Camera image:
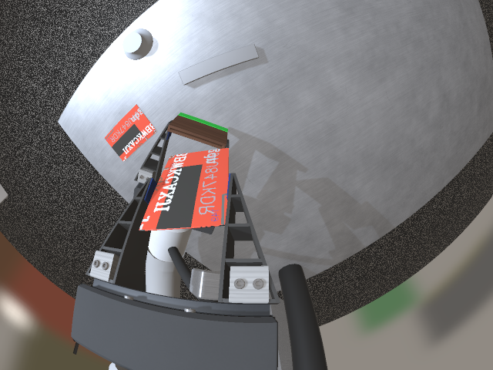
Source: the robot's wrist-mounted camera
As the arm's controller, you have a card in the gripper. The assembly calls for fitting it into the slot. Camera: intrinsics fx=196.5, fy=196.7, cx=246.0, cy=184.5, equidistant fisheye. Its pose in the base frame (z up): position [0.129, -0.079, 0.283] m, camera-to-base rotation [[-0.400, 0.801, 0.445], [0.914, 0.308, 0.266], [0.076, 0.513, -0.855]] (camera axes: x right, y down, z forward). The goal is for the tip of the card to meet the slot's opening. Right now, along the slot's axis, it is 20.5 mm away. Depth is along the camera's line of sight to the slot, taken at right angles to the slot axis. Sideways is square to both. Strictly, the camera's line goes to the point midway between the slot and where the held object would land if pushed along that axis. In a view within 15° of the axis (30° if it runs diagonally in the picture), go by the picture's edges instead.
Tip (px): (198, 151)
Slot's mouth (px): (196, 137)
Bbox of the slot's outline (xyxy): [171, 128, 221, 146]
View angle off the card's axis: 30 degrees
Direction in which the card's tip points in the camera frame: [-0.07, -0.62, 0.78]
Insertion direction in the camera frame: [-0.05, -0.58, 0.81]
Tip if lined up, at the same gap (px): (192, 146)

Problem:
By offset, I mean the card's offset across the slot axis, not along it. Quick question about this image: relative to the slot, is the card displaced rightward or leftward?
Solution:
It's displaced rightward.

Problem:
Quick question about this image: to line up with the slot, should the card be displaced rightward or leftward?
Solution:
It should be displaced leftward.

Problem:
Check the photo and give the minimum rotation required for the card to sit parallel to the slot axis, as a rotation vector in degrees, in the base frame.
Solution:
[2, -2, 0]

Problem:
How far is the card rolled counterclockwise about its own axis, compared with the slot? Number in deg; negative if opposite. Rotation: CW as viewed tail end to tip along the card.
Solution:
29

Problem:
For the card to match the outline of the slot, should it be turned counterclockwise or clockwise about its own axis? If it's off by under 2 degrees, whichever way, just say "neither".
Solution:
Clockwise

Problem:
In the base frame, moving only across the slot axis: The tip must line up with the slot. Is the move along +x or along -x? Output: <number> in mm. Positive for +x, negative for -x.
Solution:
-3

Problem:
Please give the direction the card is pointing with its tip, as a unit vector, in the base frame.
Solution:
[-0.12, -0.05, -0.99]

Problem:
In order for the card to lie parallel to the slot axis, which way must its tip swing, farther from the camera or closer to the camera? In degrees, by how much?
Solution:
2 degrees farther

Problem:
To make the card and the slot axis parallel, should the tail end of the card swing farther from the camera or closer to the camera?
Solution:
Closer

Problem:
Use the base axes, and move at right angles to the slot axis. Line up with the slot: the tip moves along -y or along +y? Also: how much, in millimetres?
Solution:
7 mm -y

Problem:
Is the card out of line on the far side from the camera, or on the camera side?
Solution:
On the far side from the camera, 3 mm.

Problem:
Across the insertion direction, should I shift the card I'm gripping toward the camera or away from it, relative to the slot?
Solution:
I should shift it toward the camera.

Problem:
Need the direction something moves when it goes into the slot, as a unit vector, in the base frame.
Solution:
[-0.08, -0.01, -1.00]

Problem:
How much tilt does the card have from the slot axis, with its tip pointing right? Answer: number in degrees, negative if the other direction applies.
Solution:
-2

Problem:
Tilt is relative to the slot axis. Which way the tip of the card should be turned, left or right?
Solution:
It should be turned to the right.
